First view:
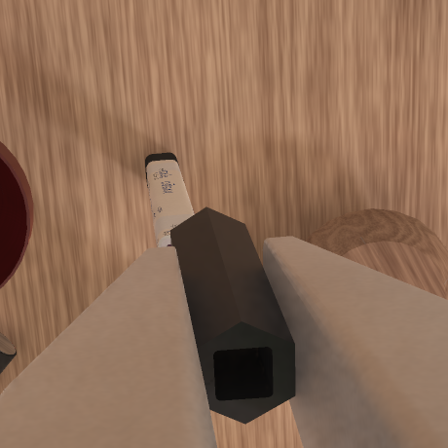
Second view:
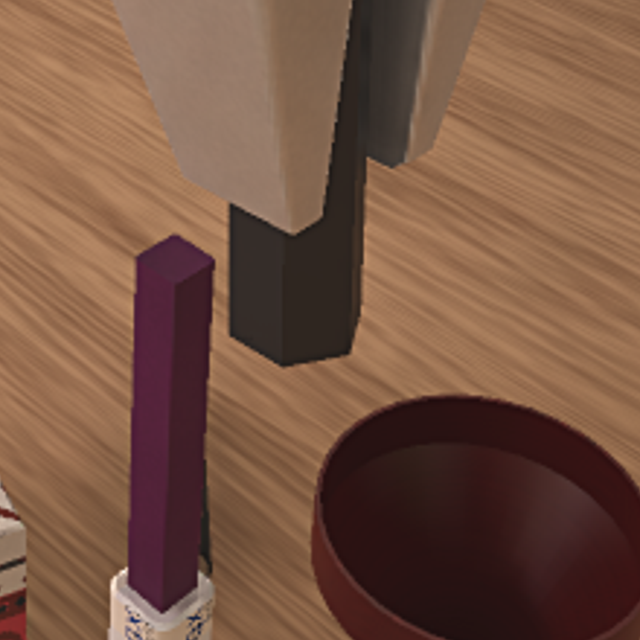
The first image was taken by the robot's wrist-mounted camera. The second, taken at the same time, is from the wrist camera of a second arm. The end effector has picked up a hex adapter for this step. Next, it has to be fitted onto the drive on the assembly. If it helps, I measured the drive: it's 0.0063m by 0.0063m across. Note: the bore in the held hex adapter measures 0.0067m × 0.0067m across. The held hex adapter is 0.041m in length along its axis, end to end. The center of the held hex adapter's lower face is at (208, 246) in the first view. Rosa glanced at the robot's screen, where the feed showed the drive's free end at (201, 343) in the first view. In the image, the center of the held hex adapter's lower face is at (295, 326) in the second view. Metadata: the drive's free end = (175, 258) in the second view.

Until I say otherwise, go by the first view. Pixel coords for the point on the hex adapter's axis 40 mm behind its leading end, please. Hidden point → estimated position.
(242, 369)
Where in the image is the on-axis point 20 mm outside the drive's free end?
(214, 397)
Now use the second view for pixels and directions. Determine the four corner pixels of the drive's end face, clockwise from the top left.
(133, 257), (175, 232), (216, 259), (175, 285)
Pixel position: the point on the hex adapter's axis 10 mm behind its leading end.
(297, 241)
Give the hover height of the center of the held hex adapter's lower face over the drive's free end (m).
0.0034 m
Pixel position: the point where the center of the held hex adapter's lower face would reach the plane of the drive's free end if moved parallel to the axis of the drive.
(293, 352)
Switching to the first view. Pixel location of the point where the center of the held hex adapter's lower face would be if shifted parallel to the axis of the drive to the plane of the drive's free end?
(206, 240)
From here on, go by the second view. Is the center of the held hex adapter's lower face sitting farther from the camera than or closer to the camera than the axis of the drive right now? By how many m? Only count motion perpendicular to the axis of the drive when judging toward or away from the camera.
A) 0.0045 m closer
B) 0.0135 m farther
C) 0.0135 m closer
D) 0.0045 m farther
C
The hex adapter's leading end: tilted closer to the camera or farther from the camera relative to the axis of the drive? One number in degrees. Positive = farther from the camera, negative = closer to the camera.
-2.9
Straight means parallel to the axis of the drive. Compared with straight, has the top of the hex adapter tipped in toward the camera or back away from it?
It has tipped 2.9 degrees back away from the camera.
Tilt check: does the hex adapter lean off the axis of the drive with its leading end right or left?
right
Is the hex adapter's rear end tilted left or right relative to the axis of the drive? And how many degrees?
left, 2.9°
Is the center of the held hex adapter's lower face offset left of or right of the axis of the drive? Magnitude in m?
right, 0.0128 m
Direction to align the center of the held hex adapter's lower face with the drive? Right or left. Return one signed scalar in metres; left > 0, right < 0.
0.0128
